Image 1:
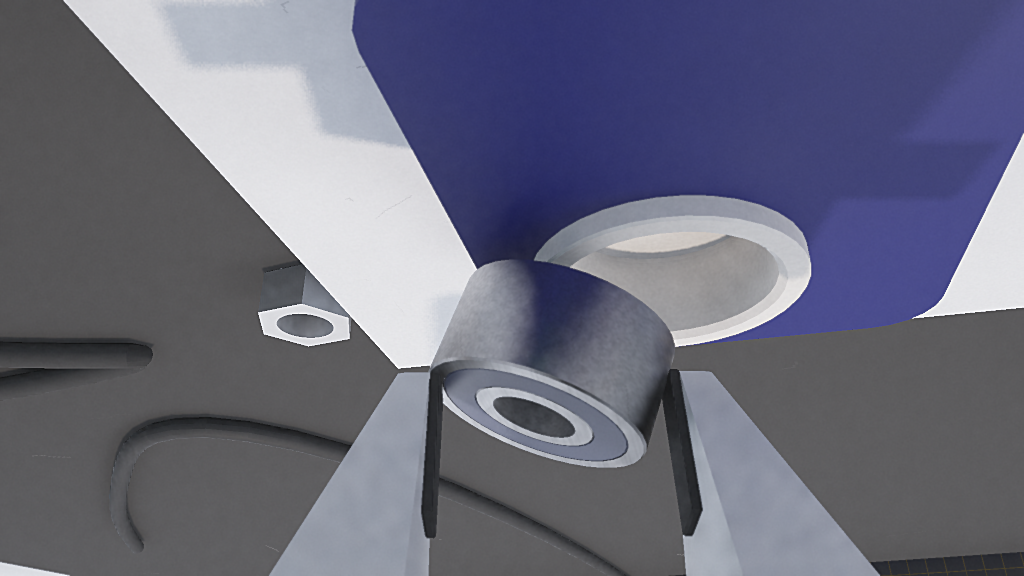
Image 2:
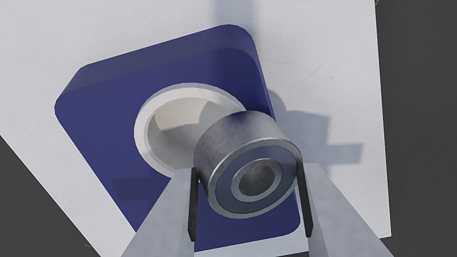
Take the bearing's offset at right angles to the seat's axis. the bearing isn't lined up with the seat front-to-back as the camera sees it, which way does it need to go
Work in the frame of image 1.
back, away from the camera

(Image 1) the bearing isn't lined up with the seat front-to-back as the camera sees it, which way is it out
forward, toward the camera

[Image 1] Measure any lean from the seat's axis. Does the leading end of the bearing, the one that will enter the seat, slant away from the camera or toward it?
away

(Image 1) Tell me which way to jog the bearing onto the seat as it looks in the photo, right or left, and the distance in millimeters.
Right, 15 millimeters

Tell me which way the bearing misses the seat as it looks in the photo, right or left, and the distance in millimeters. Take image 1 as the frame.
Left, 15 millimeters

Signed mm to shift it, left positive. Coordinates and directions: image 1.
-15 mm

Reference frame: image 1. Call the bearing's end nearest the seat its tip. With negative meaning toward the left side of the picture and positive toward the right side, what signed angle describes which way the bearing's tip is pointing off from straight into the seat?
+20°

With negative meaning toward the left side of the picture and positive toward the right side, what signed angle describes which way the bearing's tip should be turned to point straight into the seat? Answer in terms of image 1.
-20°
